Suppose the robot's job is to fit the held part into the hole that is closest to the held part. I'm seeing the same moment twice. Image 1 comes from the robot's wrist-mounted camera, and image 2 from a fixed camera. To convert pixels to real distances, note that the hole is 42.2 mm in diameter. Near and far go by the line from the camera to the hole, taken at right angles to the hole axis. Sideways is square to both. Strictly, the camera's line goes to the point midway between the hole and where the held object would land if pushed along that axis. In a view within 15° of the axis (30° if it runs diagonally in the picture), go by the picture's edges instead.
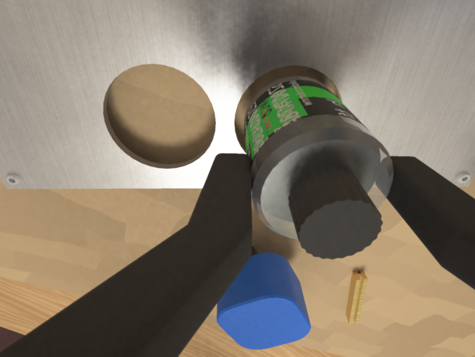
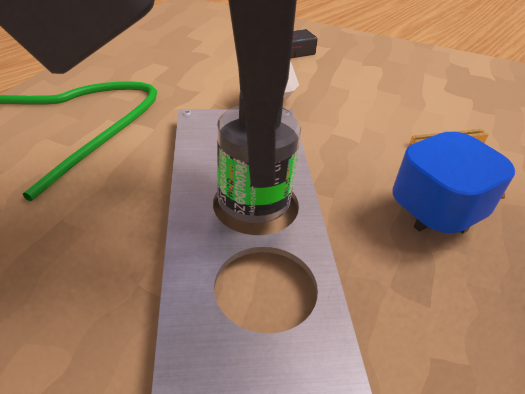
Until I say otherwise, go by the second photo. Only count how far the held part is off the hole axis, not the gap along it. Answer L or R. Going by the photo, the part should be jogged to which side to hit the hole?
R
